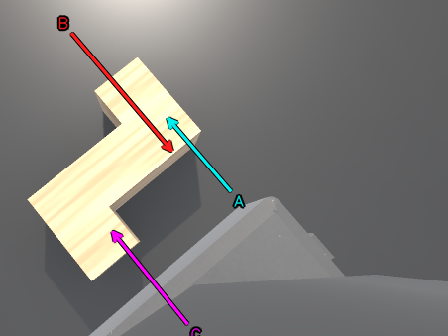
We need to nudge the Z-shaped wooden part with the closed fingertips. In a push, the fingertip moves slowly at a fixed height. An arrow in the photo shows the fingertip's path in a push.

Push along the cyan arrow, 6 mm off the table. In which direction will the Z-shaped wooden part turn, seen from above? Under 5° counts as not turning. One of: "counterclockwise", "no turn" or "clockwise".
counterclockwise
